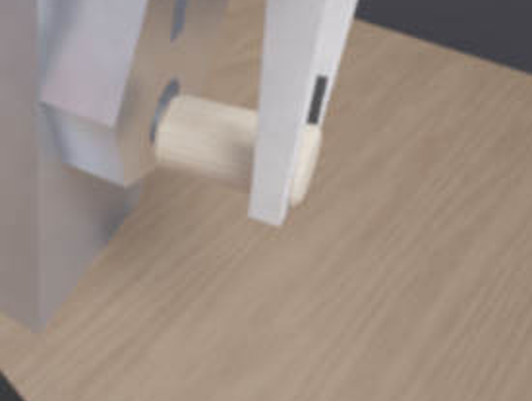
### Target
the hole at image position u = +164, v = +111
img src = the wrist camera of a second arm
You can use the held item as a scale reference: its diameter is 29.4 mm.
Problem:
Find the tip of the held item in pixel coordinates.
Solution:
(167, 129)

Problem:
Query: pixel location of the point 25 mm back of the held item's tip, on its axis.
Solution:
(231, 146)

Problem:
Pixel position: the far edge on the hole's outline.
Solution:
(173, 114)

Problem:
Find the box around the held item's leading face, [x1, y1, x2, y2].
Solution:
[154, 98, 180, 160]

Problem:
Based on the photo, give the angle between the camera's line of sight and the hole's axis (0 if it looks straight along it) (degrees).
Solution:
75°

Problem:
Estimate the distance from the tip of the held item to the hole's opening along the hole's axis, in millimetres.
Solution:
9.3 mm

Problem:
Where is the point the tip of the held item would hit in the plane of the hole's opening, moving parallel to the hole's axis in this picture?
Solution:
(145, 121)

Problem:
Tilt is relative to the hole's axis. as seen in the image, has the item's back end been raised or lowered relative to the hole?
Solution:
it's been raised.

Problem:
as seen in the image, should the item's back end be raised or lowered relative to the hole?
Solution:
it should be lowered.

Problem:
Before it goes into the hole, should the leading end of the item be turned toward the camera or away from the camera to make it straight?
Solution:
toward

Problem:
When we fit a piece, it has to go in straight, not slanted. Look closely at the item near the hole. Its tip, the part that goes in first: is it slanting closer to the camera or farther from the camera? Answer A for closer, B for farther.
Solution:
B

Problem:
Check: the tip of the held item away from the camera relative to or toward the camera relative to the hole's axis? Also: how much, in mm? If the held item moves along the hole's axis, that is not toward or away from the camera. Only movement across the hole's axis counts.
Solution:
Hard to tell from this view: somewhere between 33.0 mm toward and 20.0 mm toward. A closer look or another angle would help.
